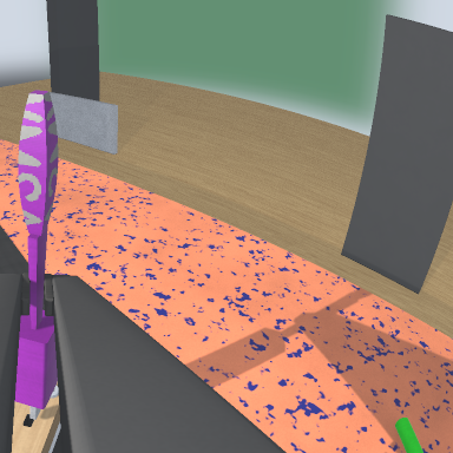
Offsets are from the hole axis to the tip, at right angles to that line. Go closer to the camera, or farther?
Closer.

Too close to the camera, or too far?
Too far.

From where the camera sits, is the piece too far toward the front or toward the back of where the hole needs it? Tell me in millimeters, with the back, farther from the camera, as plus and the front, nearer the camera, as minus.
+1.3 mm

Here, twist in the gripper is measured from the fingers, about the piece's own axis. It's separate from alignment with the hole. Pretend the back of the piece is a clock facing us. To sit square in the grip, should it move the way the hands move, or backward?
It should move backward, 20°.

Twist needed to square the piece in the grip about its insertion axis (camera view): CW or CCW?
CCW

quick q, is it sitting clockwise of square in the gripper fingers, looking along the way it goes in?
yes

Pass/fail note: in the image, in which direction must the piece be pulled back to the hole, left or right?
Left
